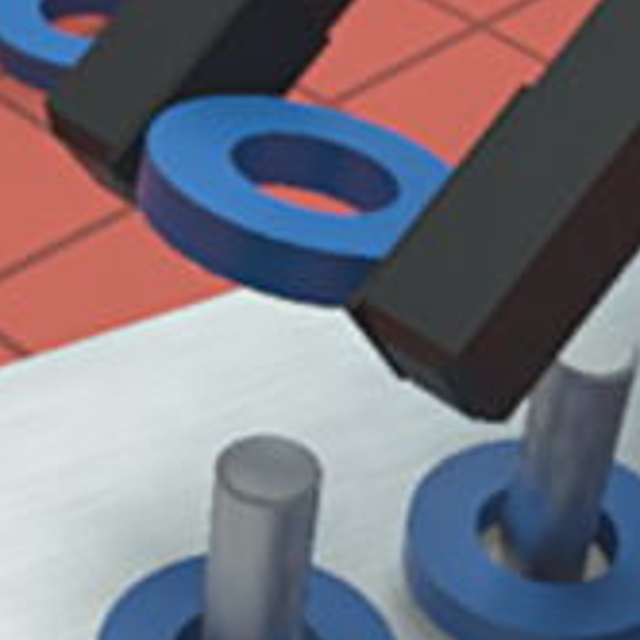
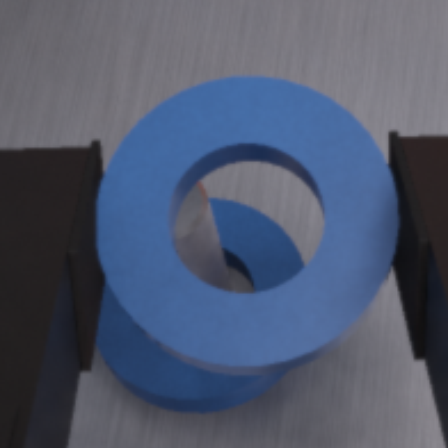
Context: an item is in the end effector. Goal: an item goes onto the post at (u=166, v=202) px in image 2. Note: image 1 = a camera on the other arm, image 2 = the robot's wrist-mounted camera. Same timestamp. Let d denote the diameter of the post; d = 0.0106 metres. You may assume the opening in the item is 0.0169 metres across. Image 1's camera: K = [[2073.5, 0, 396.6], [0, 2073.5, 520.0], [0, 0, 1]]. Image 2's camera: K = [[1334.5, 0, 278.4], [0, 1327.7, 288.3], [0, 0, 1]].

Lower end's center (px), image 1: (302, 227)
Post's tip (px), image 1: (269, 465)
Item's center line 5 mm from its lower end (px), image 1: (313, 181)
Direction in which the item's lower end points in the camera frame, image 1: [-0.24, 0.81, 0.54]
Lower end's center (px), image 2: (249, 232)
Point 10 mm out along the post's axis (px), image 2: (152, 161)
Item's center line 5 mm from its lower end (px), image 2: (246, 220)
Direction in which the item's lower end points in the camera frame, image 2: [0.04, 0.23, 0.97]
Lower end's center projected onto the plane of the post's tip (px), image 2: (263, 291)
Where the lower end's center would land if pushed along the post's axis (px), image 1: (289, 349)

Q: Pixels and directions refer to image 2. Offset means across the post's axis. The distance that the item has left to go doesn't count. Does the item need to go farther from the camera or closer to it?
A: Farther from the camera, by 15.9 mm.

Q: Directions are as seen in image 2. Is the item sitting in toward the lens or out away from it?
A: in

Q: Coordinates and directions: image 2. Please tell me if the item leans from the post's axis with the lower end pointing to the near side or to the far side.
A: Far side

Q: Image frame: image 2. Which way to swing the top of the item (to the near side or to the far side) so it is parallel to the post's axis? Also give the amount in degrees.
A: Far side, 12.2°
